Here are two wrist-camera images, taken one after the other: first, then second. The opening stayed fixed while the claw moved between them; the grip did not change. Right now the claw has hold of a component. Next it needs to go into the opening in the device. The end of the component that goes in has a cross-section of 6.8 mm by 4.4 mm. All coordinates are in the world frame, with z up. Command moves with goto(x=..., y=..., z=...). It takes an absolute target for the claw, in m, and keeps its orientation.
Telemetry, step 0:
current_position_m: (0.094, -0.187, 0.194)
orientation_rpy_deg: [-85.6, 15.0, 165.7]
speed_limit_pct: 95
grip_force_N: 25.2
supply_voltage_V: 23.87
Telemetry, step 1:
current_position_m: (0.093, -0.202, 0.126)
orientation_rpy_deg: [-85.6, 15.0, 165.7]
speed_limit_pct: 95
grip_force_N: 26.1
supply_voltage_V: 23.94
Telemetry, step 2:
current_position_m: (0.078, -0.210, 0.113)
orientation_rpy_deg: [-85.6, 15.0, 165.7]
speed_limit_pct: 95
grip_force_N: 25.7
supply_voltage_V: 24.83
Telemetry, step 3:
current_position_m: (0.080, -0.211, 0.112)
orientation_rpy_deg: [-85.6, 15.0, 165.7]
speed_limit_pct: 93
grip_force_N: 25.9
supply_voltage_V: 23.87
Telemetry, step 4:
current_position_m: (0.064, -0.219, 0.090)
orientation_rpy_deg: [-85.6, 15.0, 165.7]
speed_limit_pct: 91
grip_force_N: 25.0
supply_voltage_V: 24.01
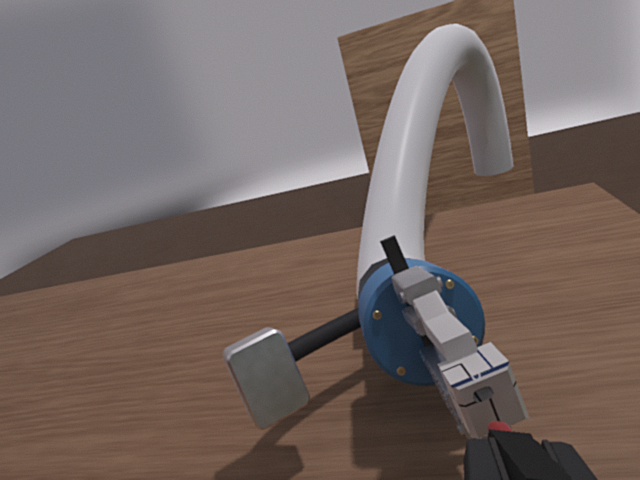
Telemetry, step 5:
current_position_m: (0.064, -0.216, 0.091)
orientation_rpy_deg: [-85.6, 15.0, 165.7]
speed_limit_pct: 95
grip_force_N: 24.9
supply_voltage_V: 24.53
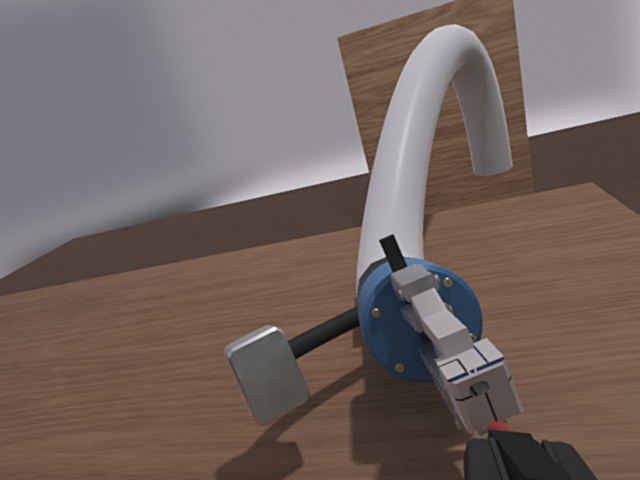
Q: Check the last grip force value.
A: 24.9 N

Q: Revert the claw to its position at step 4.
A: goto(x=0.064, y=-0.219, z=0.090)
